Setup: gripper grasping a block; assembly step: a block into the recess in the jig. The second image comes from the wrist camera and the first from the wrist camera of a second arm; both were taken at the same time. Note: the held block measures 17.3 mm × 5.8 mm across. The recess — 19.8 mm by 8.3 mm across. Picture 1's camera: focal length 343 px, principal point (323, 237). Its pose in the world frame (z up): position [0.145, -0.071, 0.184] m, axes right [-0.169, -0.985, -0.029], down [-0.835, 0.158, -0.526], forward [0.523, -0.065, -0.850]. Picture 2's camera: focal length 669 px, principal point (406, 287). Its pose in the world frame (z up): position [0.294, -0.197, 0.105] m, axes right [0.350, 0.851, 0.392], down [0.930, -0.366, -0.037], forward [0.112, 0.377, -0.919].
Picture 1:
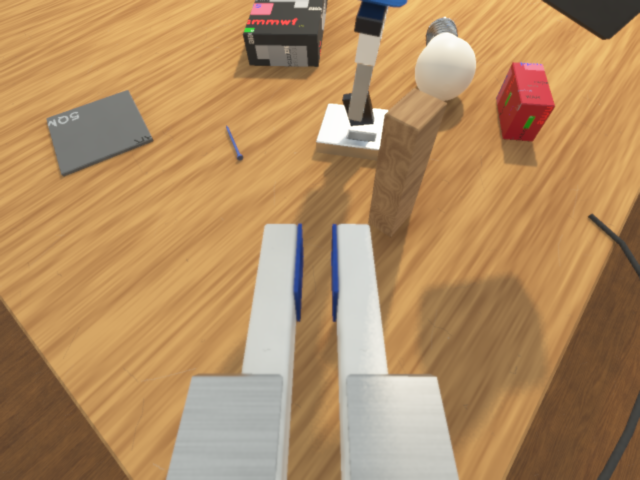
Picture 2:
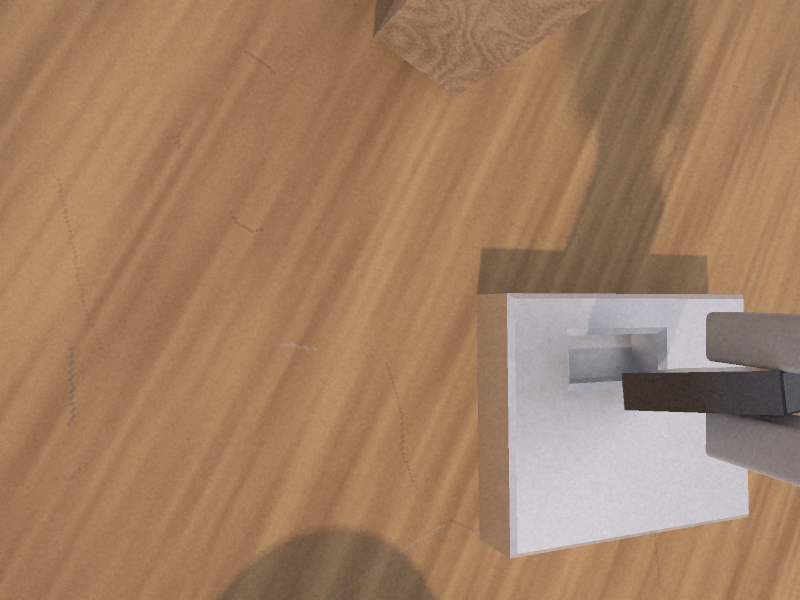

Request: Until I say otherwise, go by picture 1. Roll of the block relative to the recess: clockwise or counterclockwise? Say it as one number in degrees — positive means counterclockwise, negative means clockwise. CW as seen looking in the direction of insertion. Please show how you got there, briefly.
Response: Across its leading end, its midline runs from (351, 124) to (374, 122)
Matched to the recess, that would run from (351, 124) to (374, 122)
So it's rolled about 0°
Answer: 0

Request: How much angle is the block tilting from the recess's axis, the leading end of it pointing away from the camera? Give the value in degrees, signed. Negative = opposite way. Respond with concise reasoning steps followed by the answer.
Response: Leading end at (362, 123)
10 mm back along its center line: (359, 112)
If it were straight, that would be at (363, 111)
The difference has a component of 0.5 px towards the camera
At about 0.96 px/mm, that's 0.5 / 0.96 = 0.5 mm
Its tail end leans asin(0.5 / 10) = 3° that way, so its leading end points away from the camera
Answer: +3

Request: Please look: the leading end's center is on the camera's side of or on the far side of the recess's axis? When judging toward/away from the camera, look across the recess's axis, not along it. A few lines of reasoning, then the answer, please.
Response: Picture 1: leading end at (362, 123), recess at (361, 135)
Picture 2: leading end at (652, 388), recess at (619, 358)
Let g be the gap along the axis, d the offset away from picture 1's camera, and s the offset to the right in picture 1
s ≈ 0.1 mm
In picture 1 it looks 8.6 mm out along the axis: 0.75 g + 0.66 d = 8.6
In picture 2 it looks 4.5 mm across the axis (down is positive): 0.98 d + 0.2 s = 4.5
Solving: g = 7.4 mm, d = 4.6 mm
Answer: Far side

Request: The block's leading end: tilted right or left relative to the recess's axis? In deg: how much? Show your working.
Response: Leading end at (362, 123)
10 mm back along its center line: (359, 112)
If it were straight, that would be at (363, 111)
The difference has a component of 3.9 px left
At about 1.46 px/mm, that's 3.9 / 1.46 = 2.7 mm
Its tail end leans asin(2.7 / 10) = 16° that way, so its leading end points right
Answer: Right, 16°
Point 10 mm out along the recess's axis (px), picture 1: (362, 124)
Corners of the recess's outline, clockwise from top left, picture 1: (349, 130), (376, 133), (374, 141), (347, 137)
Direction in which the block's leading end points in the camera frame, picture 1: [0.30, 0.48, 0.82]
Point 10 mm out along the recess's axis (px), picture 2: (661, 361)
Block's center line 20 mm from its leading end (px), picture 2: (778, 388)
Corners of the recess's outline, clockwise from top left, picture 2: (572, 335), (662, 333), (663, 379), (573, 384)
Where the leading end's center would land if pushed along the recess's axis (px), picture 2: (621, 383)
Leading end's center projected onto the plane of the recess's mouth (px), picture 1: (362, 131)
